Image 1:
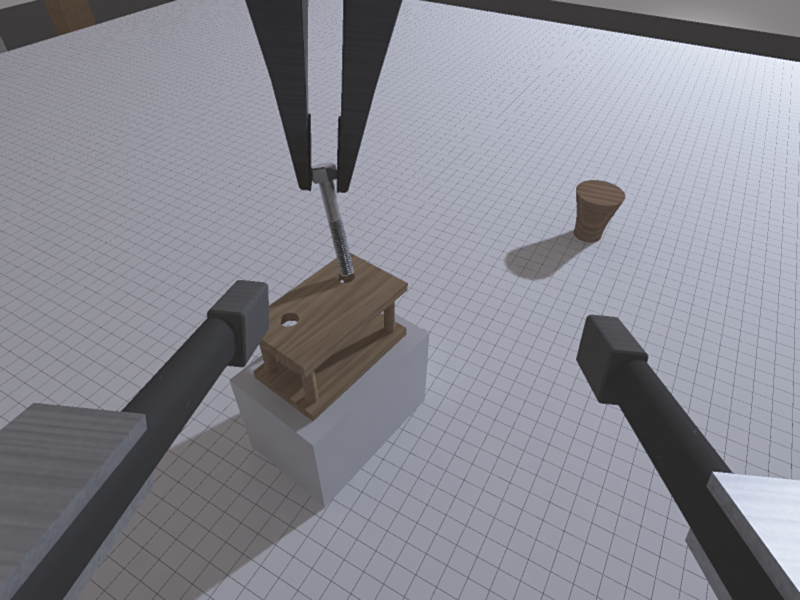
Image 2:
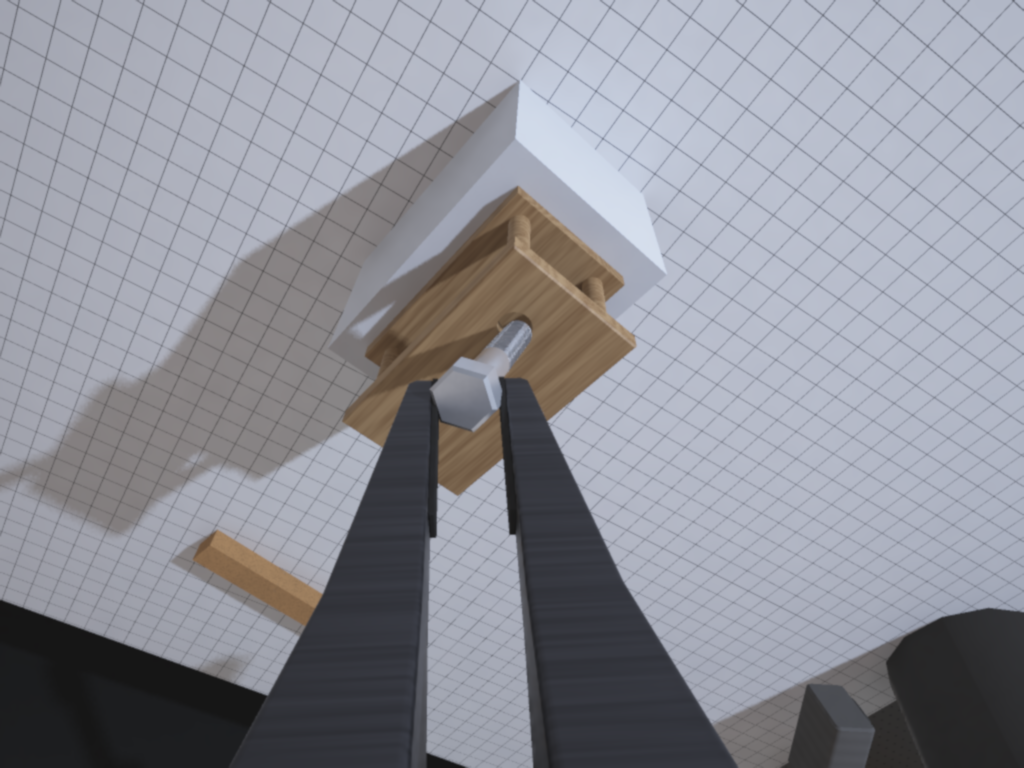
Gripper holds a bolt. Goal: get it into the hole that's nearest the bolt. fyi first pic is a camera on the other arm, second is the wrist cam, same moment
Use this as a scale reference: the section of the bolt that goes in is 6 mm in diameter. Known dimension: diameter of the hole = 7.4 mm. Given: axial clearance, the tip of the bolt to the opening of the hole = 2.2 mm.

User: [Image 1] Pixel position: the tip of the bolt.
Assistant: (347, 273)
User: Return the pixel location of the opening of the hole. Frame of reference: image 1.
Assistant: (345, 277)
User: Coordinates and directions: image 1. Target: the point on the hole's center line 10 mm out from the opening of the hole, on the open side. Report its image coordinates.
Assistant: (344, 258)
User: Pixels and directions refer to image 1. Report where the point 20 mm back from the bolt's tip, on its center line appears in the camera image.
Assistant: (336, 227)
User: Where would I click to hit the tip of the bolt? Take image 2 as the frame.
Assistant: (517, 334)
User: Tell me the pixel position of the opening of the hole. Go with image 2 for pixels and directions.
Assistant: (514, 327)
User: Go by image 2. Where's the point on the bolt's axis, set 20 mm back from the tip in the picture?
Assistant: (497, 358)
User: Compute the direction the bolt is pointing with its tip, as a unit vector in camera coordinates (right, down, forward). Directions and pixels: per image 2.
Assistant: [0.20, -0.27, 0.94]
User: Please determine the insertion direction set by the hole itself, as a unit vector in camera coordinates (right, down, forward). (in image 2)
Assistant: [0.04, -0.58, 0.82]
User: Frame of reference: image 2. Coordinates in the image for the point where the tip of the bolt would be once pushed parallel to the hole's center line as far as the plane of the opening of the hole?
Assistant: (518, 328)
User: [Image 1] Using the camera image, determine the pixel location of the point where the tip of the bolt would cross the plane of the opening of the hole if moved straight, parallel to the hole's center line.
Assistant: (347, 277)
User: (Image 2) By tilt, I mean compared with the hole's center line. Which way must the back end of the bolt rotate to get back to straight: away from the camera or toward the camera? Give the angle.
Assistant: Away from the camera, 19°
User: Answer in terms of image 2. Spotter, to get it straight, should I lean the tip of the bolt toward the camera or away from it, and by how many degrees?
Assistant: Toward the camera, 19°
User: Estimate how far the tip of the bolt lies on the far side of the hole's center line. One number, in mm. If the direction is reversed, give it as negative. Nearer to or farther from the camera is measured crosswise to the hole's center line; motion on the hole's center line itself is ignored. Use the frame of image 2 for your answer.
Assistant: 0
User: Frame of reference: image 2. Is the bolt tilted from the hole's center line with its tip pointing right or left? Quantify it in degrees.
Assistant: 10 degrees right
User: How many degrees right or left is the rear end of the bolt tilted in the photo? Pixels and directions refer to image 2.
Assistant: 10° left.
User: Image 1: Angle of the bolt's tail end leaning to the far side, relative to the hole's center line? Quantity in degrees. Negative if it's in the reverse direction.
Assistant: +19
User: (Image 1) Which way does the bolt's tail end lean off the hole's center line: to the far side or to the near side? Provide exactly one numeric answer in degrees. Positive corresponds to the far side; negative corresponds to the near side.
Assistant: +19
